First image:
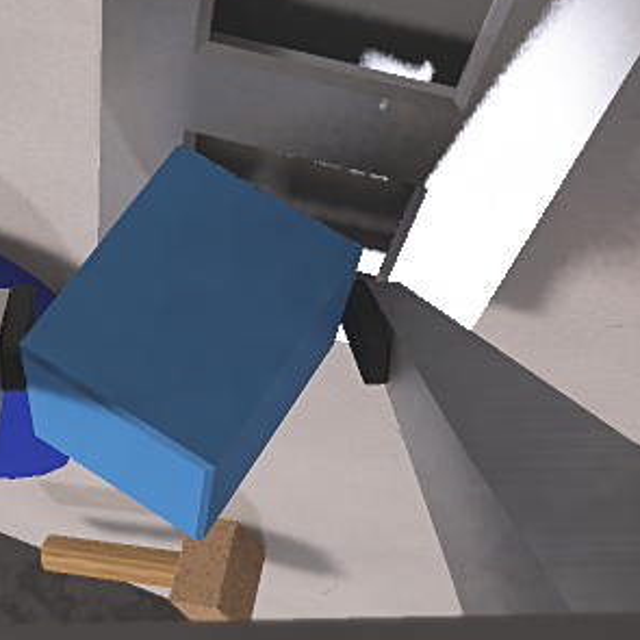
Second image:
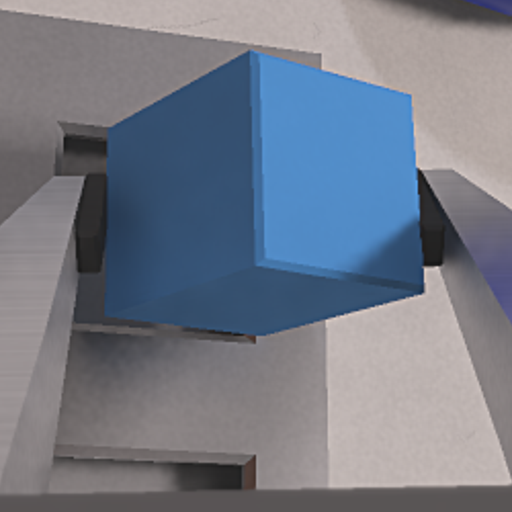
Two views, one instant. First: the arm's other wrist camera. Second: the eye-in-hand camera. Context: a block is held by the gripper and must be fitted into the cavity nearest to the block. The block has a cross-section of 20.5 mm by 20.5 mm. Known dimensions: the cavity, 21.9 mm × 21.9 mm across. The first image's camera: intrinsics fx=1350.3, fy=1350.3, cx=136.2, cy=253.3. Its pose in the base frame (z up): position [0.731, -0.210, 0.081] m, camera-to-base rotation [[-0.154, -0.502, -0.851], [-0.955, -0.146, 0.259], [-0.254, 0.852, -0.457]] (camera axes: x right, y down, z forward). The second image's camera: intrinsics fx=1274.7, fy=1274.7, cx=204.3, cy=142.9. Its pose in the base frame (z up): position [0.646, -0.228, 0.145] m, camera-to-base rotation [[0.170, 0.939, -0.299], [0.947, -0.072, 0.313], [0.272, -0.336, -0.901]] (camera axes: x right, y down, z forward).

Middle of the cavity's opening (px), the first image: (289, 219)
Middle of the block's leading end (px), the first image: (262, 244)
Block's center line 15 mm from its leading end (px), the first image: (181, 356)
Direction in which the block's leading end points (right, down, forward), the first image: [0.56, -0.72, 0.40]
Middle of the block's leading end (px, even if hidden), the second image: (183, 235)
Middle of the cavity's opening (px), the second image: (156, 231)
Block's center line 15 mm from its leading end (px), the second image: (266, 202)
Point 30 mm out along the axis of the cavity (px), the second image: (233, 142)
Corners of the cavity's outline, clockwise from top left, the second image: (65, 130), (248, 151), (247, 334), (54, 319)
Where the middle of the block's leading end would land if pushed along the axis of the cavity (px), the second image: (173, 246)
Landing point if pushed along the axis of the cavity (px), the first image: (271, 207)
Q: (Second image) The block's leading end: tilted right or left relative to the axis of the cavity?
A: Left
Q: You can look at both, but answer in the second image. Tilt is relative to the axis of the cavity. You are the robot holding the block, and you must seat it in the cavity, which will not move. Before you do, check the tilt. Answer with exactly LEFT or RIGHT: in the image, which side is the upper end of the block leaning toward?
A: RIGHT
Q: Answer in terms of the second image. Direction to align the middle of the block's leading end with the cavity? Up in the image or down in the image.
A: Up
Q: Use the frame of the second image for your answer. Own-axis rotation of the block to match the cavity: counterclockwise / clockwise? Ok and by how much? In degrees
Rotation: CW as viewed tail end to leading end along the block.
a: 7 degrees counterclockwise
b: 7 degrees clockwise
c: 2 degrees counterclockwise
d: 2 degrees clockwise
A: d
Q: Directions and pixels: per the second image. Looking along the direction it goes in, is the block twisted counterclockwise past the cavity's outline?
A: Yes.
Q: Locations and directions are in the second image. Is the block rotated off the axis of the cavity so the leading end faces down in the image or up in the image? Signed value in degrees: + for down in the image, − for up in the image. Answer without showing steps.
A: 0
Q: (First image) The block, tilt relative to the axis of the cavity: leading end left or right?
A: Right
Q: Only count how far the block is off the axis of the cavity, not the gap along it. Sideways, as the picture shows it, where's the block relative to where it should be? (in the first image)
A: Too far left
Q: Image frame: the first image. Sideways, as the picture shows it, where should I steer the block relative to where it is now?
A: Further right
